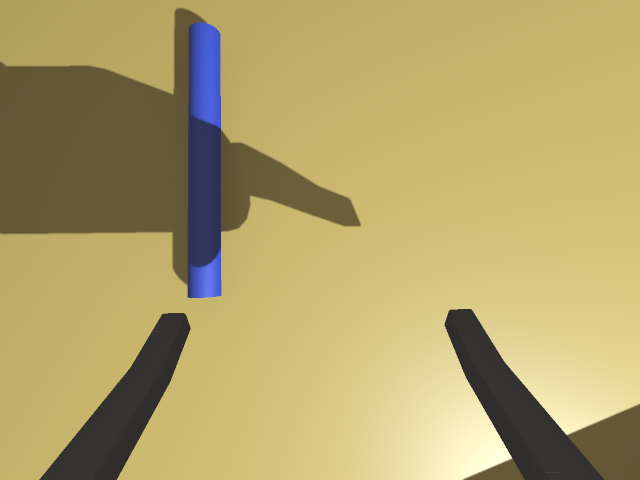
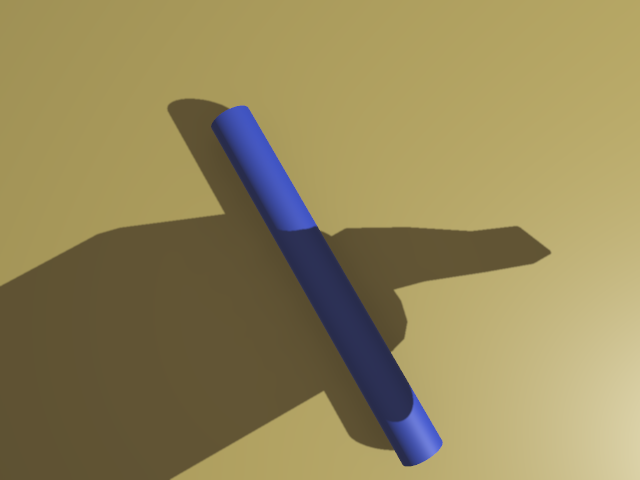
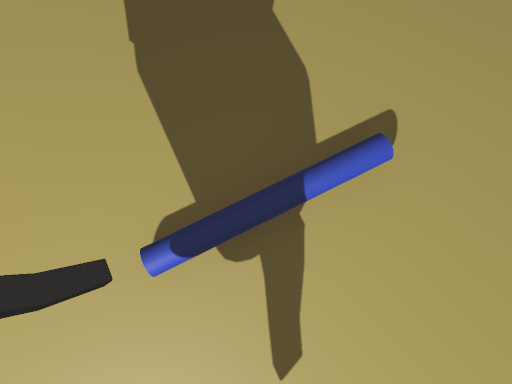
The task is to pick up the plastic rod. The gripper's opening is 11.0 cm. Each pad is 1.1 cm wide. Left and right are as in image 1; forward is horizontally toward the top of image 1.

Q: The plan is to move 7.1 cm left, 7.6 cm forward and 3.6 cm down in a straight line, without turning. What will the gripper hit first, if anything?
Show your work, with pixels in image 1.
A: Path of the gripper's tip: (317, 319) to (188, 169)
Height above the table: 4.5 cm to 0.9 cm
Nothing is in the way.
Answer: Nothing
